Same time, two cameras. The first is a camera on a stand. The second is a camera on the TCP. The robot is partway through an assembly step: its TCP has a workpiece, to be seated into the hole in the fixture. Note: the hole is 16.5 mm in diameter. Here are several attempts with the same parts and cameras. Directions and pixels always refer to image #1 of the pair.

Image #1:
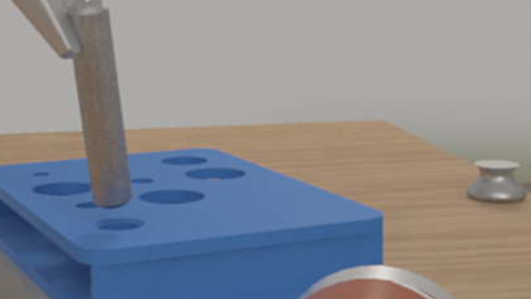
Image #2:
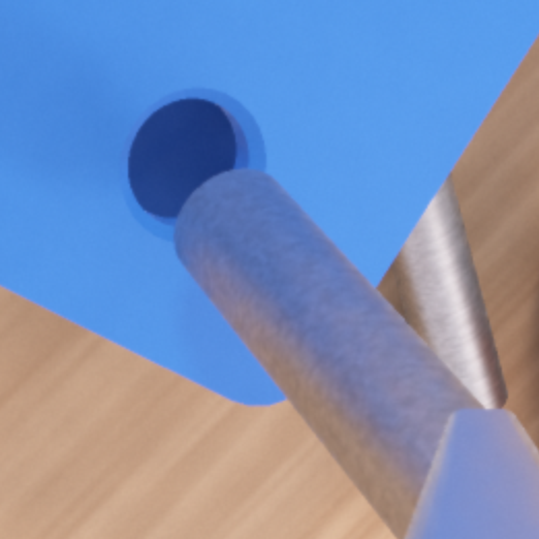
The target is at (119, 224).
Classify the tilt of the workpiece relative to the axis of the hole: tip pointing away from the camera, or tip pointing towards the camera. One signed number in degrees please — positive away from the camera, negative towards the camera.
11
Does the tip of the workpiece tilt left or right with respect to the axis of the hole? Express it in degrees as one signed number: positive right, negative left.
6
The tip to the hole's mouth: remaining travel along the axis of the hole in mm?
9.2 mm

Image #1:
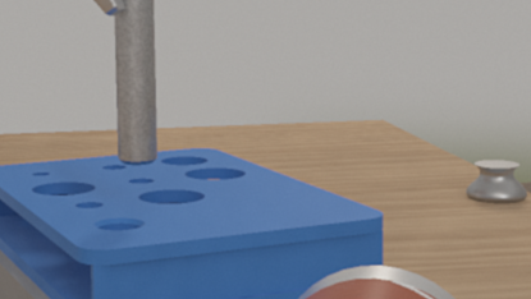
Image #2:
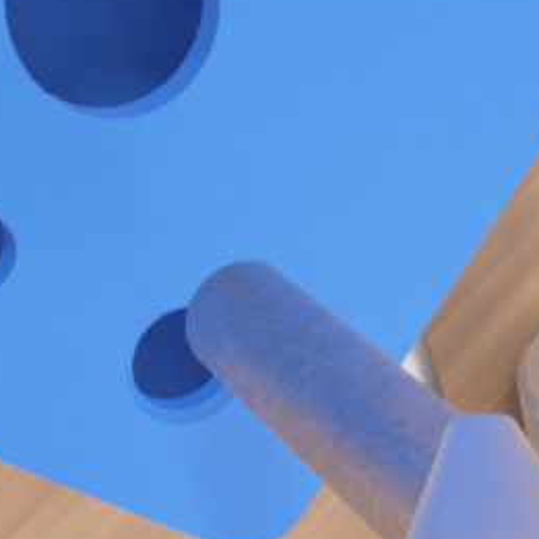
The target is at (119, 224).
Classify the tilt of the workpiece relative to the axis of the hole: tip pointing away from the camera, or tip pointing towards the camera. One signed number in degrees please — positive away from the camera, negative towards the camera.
0
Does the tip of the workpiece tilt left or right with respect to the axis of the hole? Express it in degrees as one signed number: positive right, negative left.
0
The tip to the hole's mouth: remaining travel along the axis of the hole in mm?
20.9 mm

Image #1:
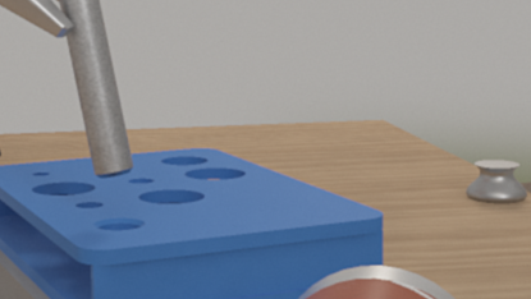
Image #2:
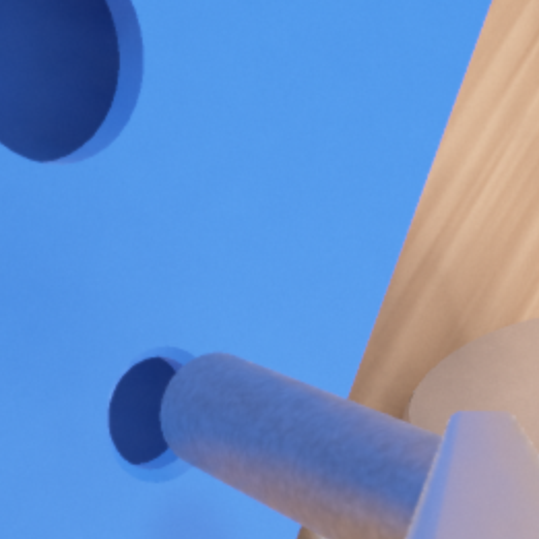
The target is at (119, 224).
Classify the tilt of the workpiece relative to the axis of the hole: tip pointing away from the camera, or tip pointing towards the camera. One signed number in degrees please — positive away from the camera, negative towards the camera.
-6
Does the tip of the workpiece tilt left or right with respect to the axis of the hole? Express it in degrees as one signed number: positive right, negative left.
10
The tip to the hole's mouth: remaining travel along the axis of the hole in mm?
17.6 mm

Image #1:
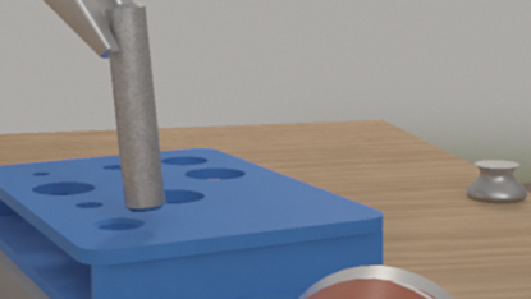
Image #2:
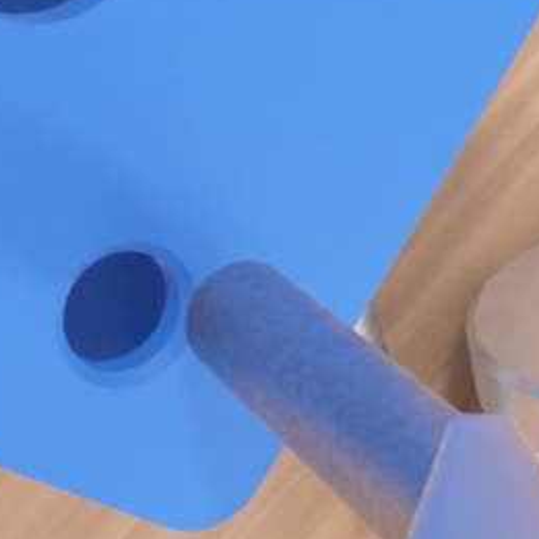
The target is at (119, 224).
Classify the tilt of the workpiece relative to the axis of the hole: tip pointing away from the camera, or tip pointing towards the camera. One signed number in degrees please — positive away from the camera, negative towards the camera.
-3
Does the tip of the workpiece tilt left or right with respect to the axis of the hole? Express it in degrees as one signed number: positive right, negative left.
5
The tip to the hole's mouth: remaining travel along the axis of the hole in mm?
6.9 mm
